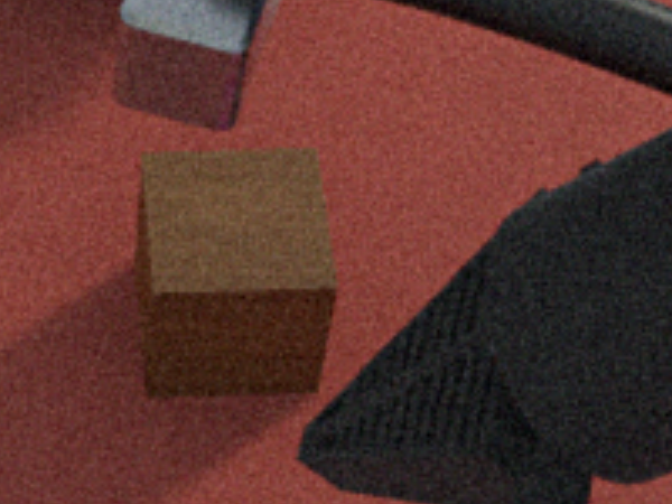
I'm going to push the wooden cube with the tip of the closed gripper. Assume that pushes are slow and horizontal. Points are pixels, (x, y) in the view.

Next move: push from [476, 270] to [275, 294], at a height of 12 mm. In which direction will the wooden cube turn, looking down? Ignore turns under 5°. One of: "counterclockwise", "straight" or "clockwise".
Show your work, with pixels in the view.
In the view, it goes mostly left.
The center of mass is at [230, 273]. Projected to the push's height, it's at [227, 299].
The push's line passes through the center of mass.
Pushing left, through the center of mass, slides it with almost no turn.
Answer: straight
